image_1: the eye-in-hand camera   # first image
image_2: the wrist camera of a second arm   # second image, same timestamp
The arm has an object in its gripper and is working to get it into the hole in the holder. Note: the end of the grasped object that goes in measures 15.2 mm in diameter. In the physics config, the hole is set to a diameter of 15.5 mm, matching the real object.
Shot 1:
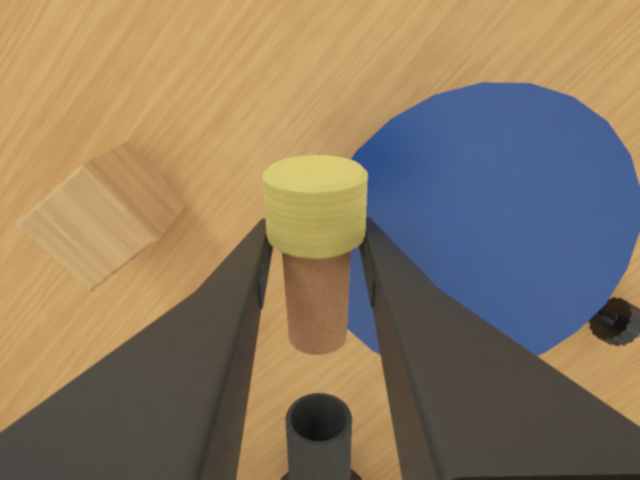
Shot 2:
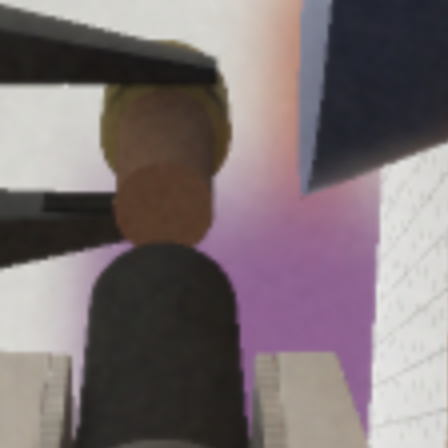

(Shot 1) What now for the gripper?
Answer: It's lined up and straight, so slide it straight in.
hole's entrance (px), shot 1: x=318, y=417
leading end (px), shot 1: x=317, y=335
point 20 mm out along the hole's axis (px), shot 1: x=318, y=361
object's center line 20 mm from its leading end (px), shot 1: x=316, y=264
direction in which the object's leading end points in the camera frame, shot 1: [0.01, 0.89, 0.46]
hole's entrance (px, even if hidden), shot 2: x=163, y=309
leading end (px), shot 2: x=164, y=210
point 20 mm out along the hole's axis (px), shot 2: x=163, y=237
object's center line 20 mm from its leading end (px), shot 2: x=165, y=155
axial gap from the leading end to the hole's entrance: 0.0285 m
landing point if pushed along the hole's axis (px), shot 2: x=164, y=309
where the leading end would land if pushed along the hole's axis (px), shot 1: x=318, y=417
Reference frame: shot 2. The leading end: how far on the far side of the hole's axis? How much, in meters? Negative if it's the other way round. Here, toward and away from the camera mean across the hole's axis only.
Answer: 0.0000
